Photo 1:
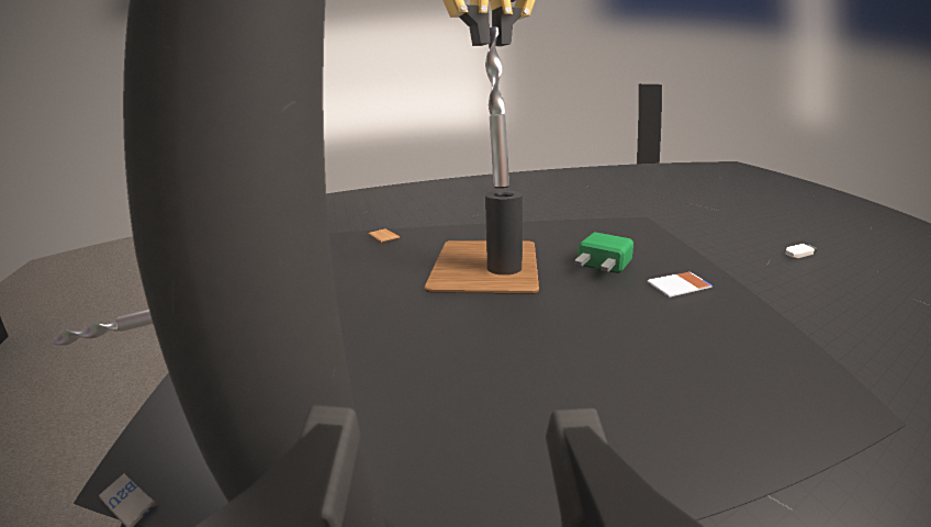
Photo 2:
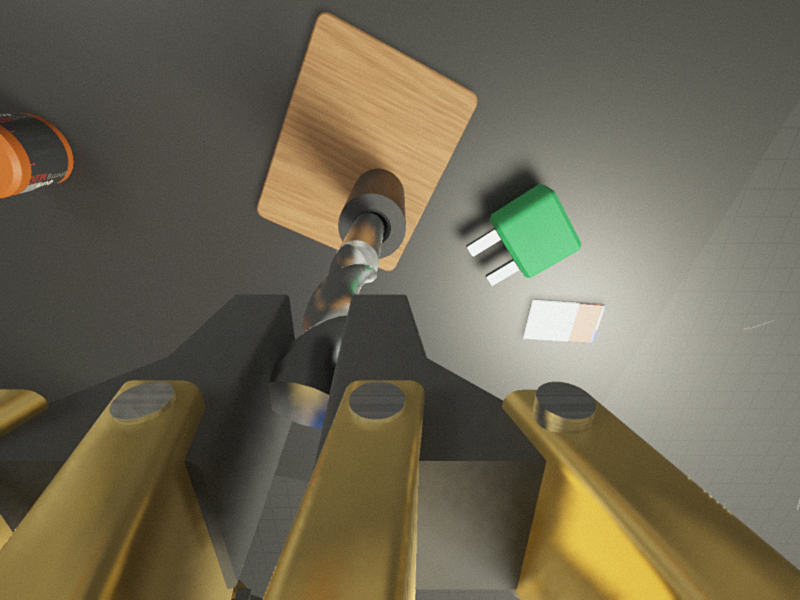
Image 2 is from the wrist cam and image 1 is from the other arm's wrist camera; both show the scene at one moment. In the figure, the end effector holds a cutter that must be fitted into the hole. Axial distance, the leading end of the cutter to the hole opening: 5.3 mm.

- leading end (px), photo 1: [501, 187]
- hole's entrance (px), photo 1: [503, 194]
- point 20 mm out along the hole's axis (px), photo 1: [503, 168]
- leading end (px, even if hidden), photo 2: [368, 227]
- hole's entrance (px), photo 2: [372, 227]
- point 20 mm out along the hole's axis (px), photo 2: [368, 243]
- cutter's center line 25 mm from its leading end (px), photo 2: [364, 240]
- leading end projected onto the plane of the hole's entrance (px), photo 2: [369, 224]
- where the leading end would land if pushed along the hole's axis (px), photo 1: [501, 194]
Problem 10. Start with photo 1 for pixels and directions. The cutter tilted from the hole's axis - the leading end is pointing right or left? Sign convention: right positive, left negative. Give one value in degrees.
2
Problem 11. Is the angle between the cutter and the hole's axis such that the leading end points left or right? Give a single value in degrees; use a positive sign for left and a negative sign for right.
-2
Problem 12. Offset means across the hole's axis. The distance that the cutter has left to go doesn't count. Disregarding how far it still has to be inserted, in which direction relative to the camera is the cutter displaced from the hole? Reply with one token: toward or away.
away
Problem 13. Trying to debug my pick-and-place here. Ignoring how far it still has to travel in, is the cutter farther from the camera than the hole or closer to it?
Farther
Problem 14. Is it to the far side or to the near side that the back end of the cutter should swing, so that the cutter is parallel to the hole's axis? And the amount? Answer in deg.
near side, 7°
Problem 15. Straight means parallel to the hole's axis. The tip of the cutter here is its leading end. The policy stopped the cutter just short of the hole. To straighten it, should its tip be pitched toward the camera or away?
Its tip should be pitched away from the camera.
